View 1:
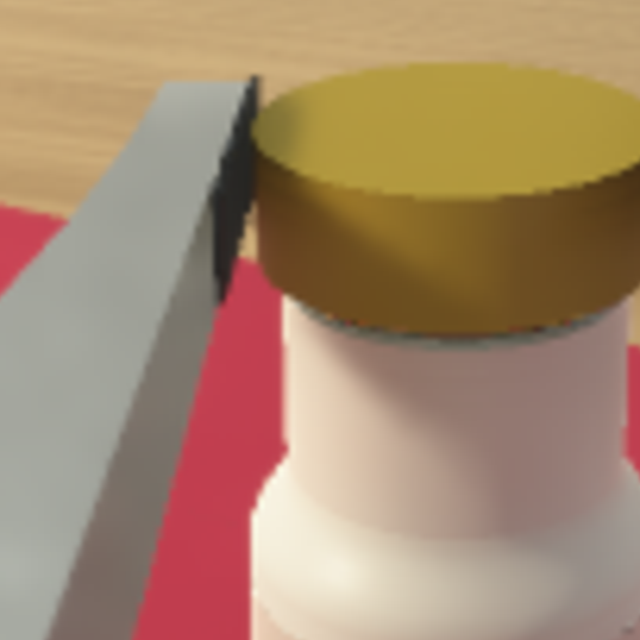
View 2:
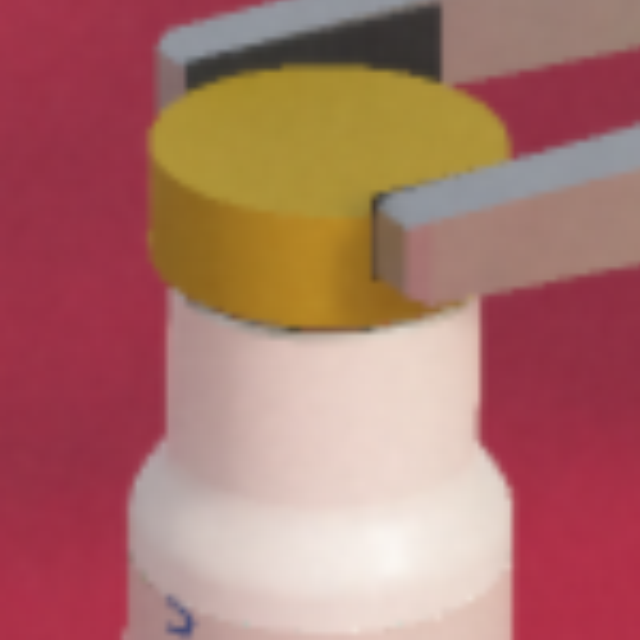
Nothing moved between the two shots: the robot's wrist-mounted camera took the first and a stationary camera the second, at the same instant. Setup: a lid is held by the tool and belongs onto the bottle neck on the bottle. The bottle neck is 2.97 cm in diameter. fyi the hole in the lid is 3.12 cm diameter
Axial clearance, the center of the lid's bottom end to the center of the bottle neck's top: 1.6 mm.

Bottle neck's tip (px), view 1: [456, 267]
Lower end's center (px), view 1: [457, 251]
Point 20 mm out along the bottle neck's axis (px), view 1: [457, 43]
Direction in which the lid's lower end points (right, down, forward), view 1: [0.00, 0.94, 0.34]
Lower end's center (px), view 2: [327, 251]
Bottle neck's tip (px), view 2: [325, 267]
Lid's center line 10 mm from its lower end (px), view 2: [328, 154]
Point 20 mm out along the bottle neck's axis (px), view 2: [328, 73]
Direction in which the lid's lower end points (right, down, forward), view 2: [-0.01, 0.96, 0.28]
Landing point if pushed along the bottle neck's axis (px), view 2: [327, 266]
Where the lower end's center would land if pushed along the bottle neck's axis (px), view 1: [457, 269]
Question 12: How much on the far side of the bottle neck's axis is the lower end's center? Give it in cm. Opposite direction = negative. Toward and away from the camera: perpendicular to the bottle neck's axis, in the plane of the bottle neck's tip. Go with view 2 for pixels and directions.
0.0
